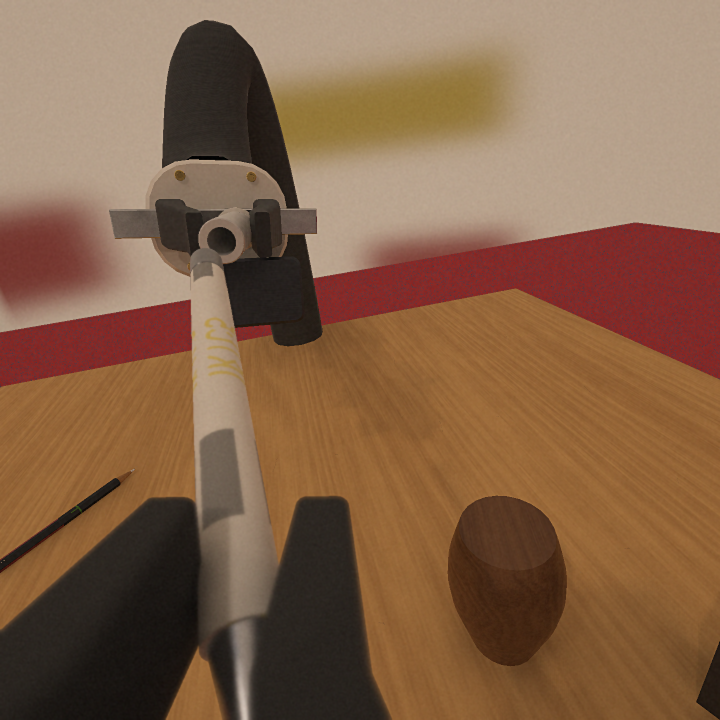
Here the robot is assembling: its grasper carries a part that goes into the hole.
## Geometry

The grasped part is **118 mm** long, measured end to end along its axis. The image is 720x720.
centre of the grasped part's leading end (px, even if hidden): [206, 261]
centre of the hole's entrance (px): [221, 241]
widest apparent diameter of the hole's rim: 30 px
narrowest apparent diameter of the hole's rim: 27 px
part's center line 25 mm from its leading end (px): [210, 299]
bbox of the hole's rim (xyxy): [207, 227, 236, 255]
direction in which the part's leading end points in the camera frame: [-0.33, -0.54, 0.77]
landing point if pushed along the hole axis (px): [222, 247]
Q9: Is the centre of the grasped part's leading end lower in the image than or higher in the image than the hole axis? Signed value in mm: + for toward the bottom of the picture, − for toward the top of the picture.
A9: 2.2
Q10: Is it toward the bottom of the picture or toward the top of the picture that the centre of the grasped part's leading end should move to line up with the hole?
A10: up
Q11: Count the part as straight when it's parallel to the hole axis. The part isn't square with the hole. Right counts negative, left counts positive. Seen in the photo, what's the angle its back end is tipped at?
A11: -10°
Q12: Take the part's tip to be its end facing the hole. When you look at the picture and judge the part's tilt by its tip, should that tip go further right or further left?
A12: The tip should go further right.
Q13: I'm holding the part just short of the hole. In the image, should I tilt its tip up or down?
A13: Down
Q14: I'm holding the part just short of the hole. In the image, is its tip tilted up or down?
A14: Up
